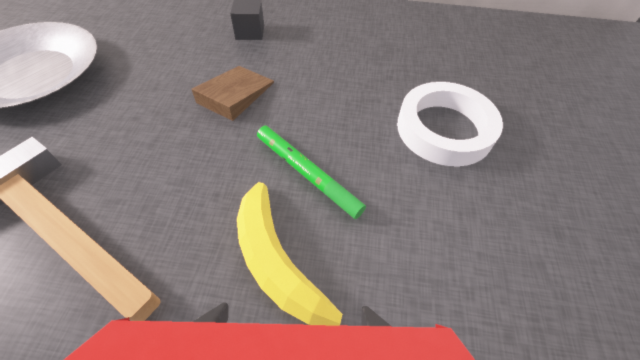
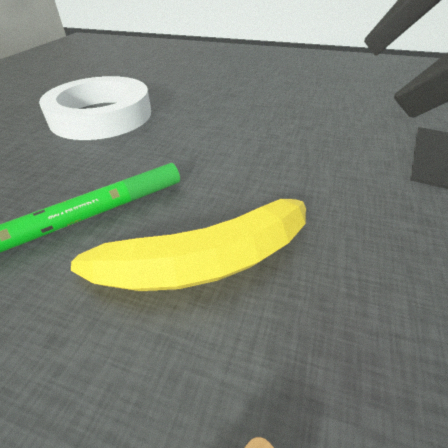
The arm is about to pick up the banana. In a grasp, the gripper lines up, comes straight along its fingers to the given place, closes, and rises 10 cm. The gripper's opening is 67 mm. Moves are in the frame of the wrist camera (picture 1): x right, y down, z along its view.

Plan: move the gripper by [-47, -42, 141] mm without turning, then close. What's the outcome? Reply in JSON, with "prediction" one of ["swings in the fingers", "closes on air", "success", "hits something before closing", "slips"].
{"prediction": "success"}

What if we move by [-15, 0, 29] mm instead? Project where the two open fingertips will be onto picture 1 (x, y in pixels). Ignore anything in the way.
[216, 292] and [330, 295]

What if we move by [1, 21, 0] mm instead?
[229, 354] and [362, 357]
